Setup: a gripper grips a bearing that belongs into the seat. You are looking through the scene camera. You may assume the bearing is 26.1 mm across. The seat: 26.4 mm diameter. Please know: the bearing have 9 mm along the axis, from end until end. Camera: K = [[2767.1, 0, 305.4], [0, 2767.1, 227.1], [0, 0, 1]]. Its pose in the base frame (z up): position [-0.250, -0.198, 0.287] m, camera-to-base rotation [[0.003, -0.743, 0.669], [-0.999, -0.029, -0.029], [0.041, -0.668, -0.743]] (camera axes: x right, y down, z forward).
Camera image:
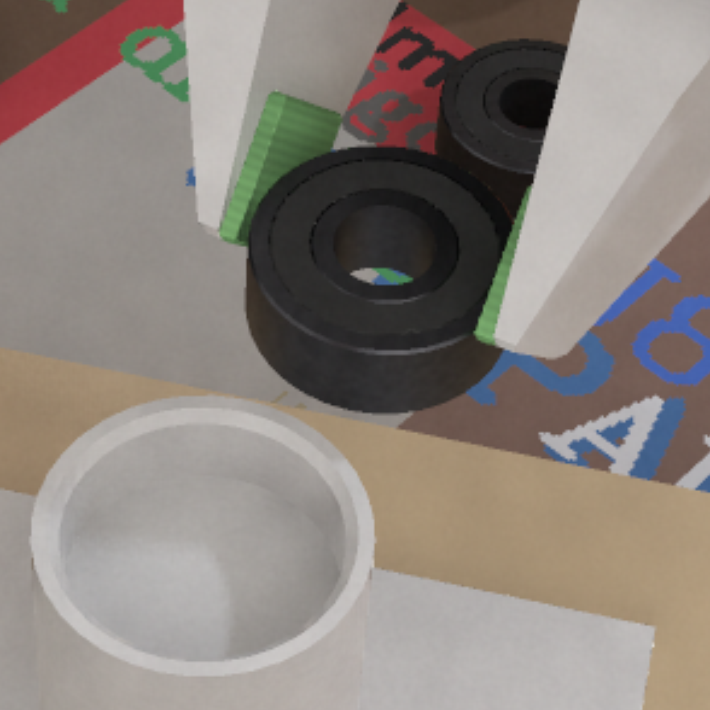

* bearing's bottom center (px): [378, 306]
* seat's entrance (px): [203, 530]
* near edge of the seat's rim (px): [192, 651]
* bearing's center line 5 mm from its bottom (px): [381, 274]
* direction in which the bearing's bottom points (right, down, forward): [-0.04, 0.65, 0.76]
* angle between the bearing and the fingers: 49 degrees
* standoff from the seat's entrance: 2 mm
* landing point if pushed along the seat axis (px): [377, 320]

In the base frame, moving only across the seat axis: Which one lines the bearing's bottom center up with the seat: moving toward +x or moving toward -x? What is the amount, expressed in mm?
-x, 26 mm

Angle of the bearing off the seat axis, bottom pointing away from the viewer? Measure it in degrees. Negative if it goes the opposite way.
2

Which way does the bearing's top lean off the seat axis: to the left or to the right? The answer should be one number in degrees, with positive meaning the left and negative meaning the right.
0

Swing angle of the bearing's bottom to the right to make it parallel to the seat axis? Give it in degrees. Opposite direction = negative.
0

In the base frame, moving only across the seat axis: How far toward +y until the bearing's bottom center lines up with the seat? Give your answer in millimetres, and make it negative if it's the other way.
16

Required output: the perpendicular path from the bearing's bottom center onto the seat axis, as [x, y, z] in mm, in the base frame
[-25.7, 16.4, 0.0]

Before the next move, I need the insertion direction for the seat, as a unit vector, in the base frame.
[0.00, 0.00, -1.00]

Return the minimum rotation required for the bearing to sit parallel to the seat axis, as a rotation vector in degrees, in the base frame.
[0, 2, 0]

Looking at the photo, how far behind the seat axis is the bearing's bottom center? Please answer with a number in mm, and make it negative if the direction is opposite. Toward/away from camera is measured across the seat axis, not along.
26
